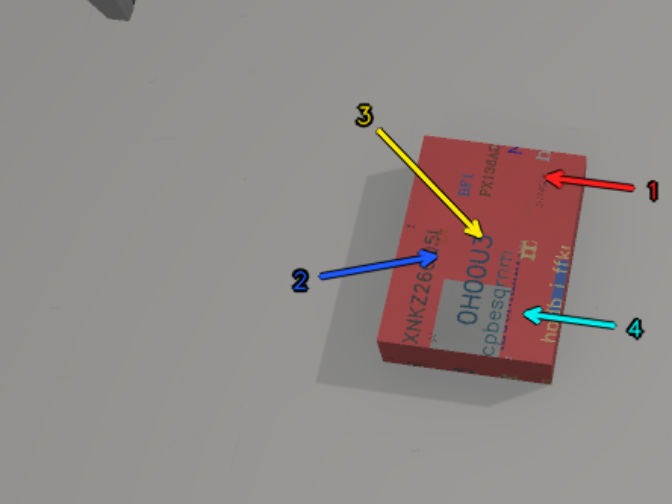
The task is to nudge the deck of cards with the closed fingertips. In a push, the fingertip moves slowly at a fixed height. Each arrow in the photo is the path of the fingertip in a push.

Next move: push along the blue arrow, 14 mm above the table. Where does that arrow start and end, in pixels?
From [321, 276] to [434, 256]

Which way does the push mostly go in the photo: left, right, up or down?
right

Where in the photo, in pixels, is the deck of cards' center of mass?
[486, 257]

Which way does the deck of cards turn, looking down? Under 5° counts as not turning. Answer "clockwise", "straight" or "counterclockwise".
straight
